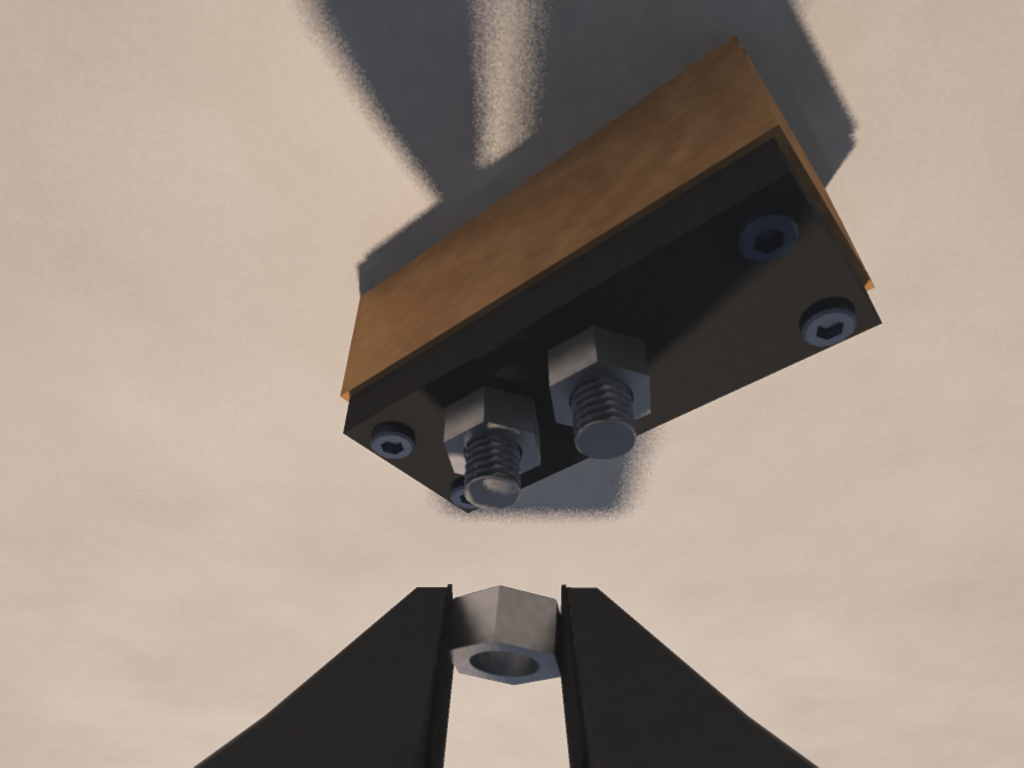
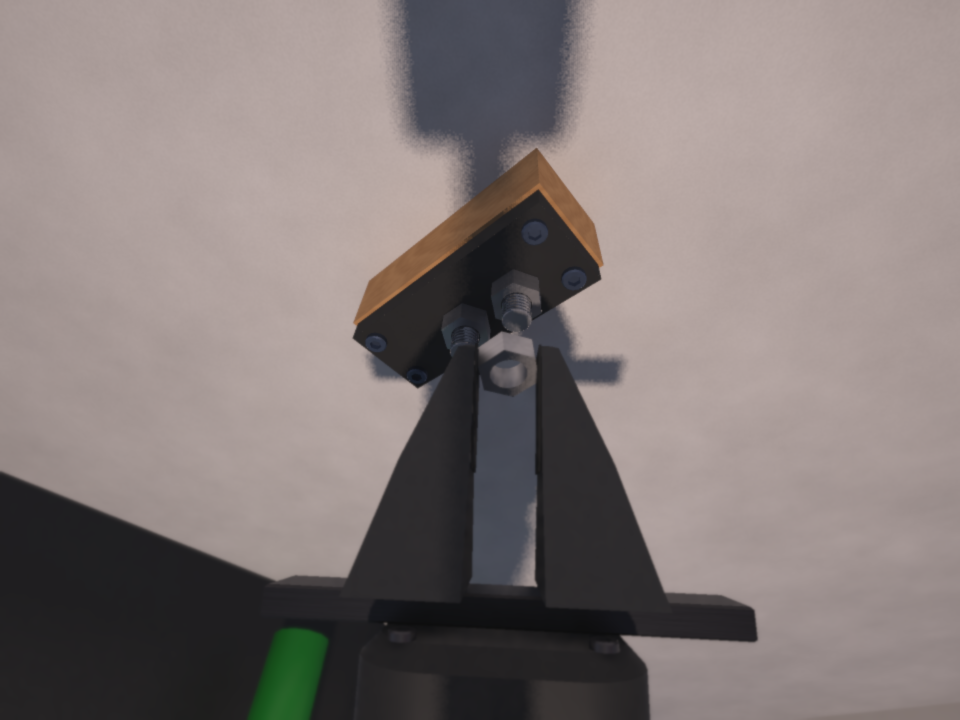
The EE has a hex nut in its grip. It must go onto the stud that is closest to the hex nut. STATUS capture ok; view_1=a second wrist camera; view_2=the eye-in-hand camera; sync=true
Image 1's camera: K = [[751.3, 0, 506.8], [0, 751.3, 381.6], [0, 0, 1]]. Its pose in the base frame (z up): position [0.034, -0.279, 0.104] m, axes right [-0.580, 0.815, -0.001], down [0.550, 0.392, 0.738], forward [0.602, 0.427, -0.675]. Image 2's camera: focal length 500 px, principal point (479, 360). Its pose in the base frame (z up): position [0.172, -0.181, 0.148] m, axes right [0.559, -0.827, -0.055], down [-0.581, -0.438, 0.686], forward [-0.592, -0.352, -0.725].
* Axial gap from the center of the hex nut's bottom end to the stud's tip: 16 mm
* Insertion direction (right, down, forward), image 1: [0.00, -0.74, 0.68]
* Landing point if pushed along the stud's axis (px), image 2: (507, 314)
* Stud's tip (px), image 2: (516, 321)
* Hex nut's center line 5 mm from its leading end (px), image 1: (505, 649)
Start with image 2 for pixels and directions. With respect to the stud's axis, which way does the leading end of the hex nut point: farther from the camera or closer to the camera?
Farther
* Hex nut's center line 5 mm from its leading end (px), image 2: (508, 369)
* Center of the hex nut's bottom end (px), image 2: (506, 355)
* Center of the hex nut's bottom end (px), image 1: (509, 609)
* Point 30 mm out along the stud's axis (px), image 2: (516, 407)
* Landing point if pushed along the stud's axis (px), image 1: (509, 504)
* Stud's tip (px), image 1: (492, 494)
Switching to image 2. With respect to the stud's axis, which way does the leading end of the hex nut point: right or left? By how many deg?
5 deg left
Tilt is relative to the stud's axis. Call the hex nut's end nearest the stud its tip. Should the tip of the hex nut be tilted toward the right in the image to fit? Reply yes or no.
yes
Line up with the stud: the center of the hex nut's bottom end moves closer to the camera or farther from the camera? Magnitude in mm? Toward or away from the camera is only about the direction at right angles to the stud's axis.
2 mm farther
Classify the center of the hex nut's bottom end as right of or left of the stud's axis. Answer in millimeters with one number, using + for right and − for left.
-2
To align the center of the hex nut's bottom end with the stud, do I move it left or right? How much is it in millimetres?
2 mm right
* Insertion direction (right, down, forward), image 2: [0.06, -0.69, 0.73]
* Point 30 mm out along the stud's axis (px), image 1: (488, 723)
